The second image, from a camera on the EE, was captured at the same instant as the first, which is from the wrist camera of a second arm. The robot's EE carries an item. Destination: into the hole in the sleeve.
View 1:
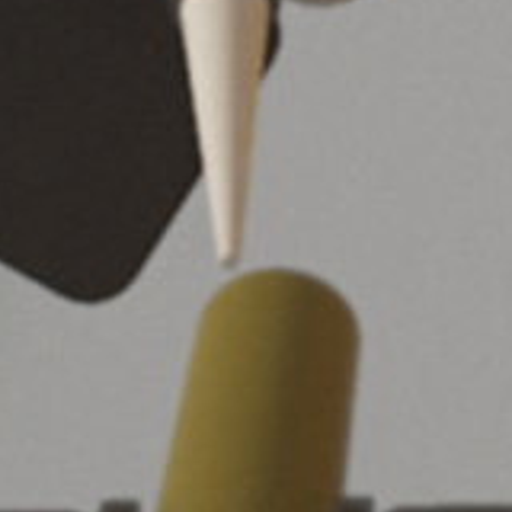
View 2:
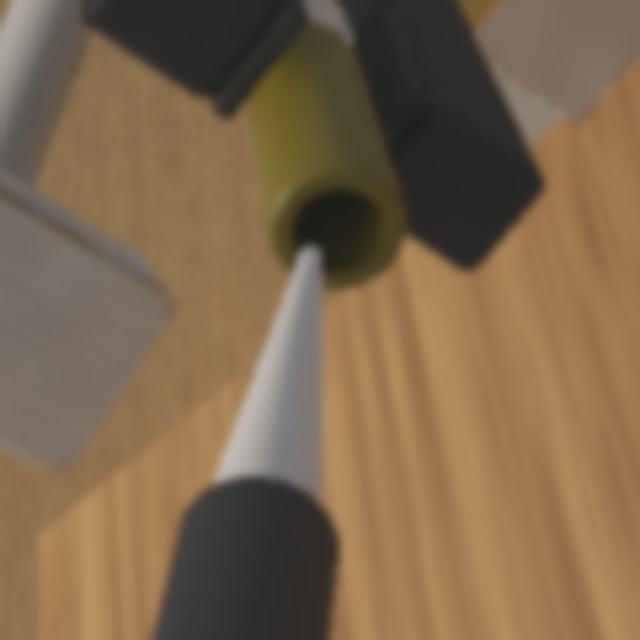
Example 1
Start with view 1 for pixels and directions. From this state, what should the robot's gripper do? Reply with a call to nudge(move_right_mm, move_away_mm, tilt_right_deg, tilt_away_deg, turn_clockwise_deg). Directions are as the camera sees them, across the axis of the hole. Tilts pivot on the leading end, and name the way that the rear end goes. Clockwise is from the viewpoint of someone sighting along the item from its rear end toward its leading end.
nudge(3.6, -1.5, 8, 7, 0)
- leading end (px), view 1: (230, 261)
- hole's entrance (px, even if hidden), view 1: (279, 336)
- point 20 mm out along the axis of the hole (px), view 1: (308, 162)
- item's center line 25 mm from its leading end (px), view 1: (225, 30)
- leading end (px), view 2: (311, 256)
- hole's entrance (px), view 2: (338, 231)
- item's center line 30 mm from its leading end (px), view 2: (255, 562)
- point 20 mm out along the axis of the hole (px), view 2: (374, 384)
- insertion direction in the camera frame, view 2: [-0.04, -0.35, 0.93]
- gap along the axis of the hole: 0.0093 m
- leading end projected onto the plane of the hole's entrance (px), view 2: (298, 192)
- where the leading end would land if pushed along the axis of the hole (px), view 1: (211, 349)

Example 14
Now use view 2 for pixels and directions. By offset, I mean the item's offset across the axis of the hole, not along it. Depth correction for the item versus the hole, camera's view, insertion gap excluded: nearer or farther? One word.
farther

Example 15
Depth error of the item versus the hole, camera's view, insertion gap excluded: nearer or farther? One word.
nearer
